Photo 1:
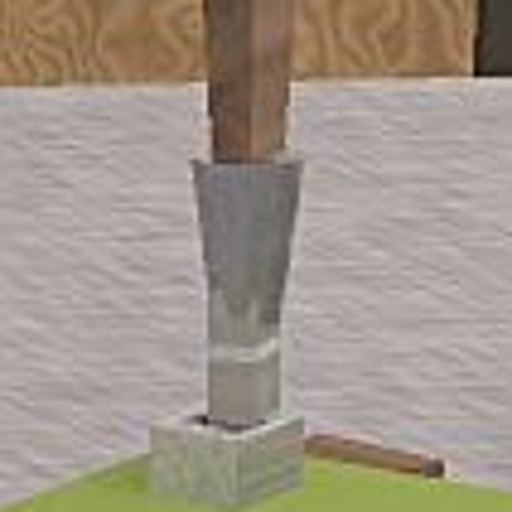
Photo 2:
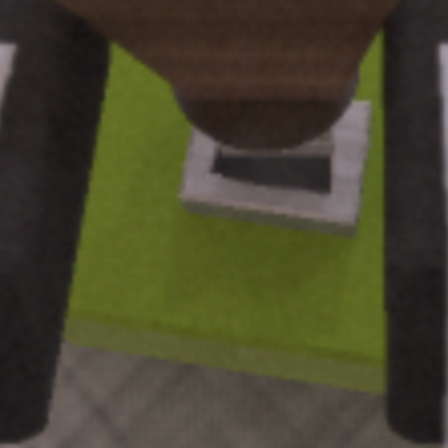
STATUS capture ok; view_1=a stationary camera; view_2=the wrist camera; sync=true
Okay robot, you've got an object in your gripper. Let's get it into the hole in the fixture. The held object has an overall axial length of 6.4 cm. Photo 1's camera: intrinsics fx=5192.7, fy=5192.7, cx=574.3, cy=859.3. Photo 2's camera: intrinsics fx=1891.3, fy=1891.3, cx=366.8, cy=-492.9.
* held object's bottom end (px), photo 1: x=244, y=416
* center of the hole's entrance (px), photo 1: x=228, y=416
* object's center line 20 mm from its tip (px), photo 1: x=248, y=183
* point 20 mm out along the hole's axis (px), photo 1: x=240, y=184
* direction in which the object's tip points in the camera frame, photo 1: [-0.03, 0.96, 0.29]
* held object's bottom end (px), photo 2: x=279, y=125
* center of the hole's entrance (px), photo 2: x=275, y=148
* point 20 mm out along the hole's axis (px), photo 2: x=262, y=89
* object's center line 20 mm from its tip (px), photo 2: x=266, y=75
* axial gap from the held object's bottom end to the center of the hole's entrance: 0.2 mm
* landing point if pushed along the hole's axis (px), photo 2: x=279, y=126
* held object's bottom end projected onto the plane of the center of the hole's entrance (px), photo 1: x=244, y=419
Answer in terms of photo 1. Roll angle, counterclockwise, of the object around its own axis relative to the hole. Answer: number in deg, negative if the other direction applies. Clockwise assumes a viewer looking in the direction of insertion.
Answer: 8
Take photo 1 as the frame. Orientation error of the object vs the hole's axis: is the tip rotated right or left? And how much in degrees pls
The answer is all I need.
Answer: 2° right
